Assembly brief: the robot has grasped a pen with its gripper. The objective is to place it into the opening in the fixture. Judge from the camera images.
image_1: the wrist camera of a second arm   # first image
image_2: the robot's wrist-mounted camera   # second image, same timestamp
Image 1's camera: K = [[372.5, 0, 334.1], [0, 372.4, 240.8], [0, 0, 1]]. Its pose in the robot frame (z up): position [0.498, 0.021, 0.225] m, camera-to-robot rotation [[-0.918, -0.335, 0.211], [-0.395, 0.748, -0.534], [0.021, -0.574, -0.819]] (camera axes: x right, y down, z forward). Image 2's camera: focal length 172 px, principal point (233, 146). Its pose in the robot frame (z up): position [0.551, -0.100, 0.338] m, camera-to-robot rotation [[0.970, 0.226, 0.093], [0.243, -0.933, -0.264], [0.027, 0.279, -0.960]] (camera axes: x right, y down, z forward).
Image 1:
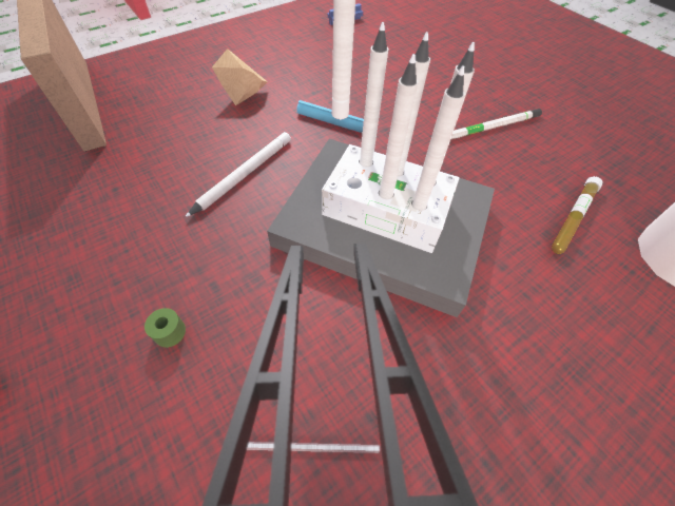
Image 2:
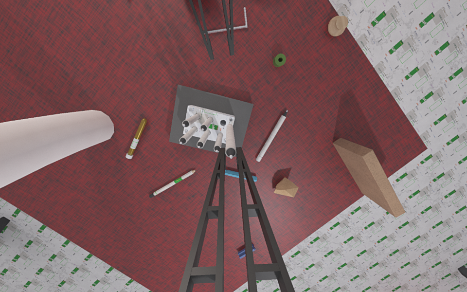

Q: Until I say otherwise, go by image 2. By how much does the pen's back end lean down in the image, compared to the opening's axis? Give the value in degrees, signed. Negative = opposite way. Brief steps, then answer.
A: Leading end at (229, 126)
50 mm back along its center line: (230, 135)
If it were straight, that would be at (229, 134)
The difference has a component of 1.5 px down in the image
At about 0.86 px/mm, that's 1.5 / 0.86 = 1.7 mm
Its back end leans asin(1.7 / 50) = 2° that way, so its leading end points up in the image
Answer: 2
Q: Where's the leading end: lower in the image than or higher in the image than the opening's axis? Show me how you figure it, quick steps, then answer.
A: Leading end at (229, 126), opening at (223, 122)
Gap along the axis ≈ 53.1 mm
Pushed straight in, it lands at (229, 121)
Its miss has a component of 1.4 px up in the image
Scale that way ≈ 0.59 px/mm
Offset = 1.4 / 0.59 = 2.4 mm
Answer: higher
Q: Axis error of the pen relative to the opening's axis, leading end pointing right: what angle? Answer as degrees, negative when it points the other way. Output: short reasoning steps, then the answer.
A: Leading end at (229, 126)
50 mm back along its center line: (230, 135)
If it were straight, that would be at (229, 134)
The difference has a component of 0.2 px right
At about 0.88 px/mm, that's 0.2 / 0.88 = 0.2 mm
Its back end leans asin(0.2 / 50) = 0° that way
Answer: 0
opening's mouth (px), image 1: (354, 183)
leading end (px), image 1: (340, 115)
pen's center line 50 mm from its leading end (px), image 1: (344, 16)
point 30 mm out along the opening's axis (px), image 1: (357, 147)
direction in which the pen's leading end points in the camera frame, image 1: [-0.02, 0.60, 0.80]
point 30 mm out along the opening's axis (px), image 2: (222, 125)
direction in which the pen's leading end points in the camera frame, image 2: [-0.03, -0.31, 0.95]
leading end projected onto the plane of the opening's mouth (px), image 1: (337, 183)
